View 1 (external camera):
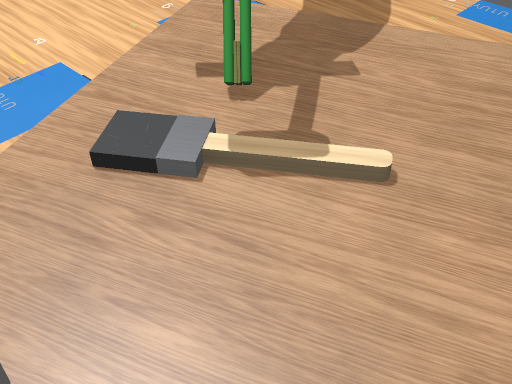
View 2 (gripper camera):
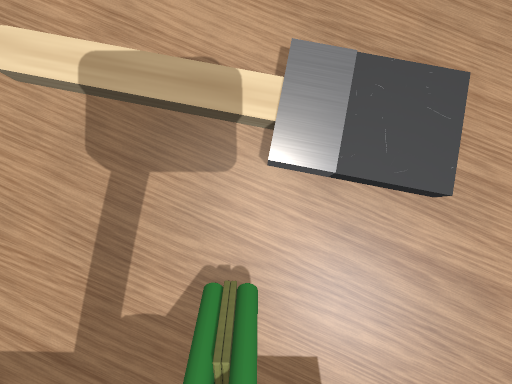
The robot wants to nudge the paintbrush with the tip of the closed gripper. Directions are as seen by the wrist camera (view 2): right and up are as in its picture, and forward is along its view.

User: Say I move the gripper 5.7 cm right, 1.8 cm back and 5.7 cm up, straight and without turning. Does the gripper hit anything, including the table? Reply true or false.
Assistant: false

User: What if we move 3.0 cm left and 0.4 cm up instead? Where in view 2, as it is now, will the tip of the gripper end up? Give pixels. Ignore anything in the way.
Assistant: (155, 290)

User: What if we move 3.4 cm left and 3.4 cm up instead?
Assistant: (144, 211)
